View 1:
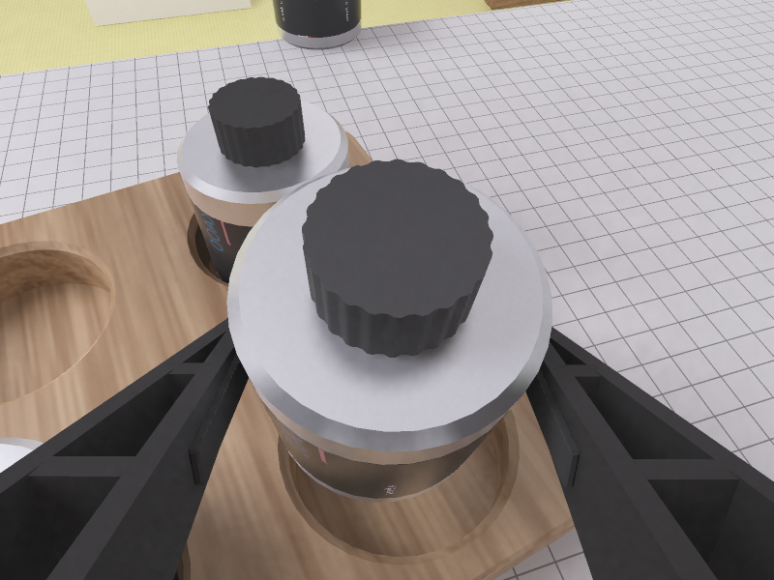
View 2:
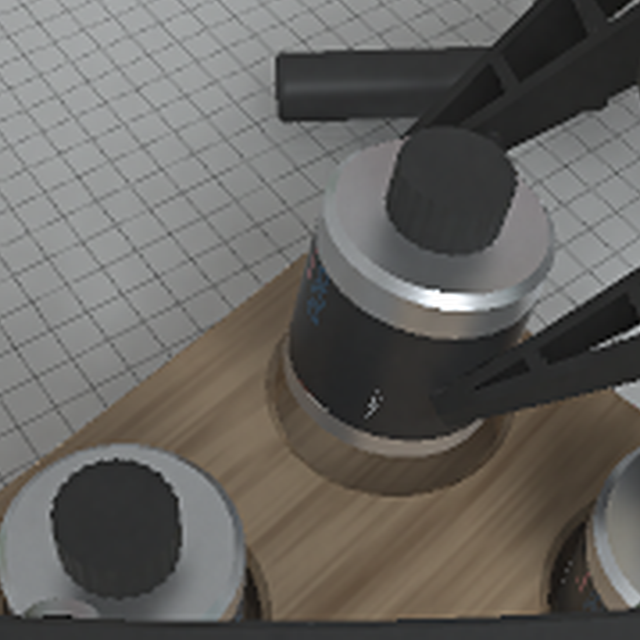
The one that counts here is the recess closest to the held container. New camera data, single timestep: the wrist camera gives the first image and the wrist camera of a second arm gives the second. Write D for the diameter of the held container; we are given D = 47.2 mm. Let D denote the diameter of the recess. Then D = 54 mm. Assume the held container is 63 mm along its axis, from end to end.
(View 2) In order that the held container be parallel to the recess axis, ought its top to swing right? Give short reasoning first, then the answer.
Bottom at [387, 374]
50 mm back along its center line: [442, 215]
If it were straight, that would be at [408, 228]
The difference has a component of 32.8 px right
At about 5.16 px/mm, that's 32.8 / 5.16 = 6.4 mm
Its top leans asin(6.4 / 50) = 7° that way, so its bottom points left
So: No

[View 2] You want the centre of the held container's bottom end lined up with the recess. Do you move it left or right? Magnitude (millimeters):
Right, 1.3 mm

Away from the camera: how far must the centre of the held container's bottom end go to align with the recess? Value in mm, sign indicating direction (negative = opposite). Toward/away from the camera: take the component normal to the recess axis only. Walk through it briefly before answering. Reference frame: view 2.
View 2: bottom at [387, 374], recess at [391, 387]
View 1: bottom at [379, 392], recess at [398, 432]
Let g be the gap along the axis, d the offset away from view 2's camera, and s the offset to the right in view 2
s ≈ -1.3 mm
In view 2 it looks 2.7 mm out along the axis: 0.56 g + 0.83 d = 2.7
In view 1 it looks 8.5 mm out along the axis: 0.39 g - 0.35 d - 0.85 s = 8.5
Solving: g = 13.6 mm, d = -5.9 mm
So: +5.9
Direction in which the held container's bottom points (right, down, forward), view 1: [-0.05, 0.48, 0.87]
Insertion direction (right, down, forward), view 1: [-0.01, 0.62, 0.79]
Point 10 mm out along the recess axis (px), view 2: [395, 362]
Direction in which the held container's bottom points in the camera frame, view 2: [-0.15, 0.78, 0.61]
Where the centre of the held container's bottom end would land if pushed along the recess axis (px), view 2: [383, 407]
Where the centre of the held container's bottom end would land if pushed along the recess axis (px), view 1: [379, 417]
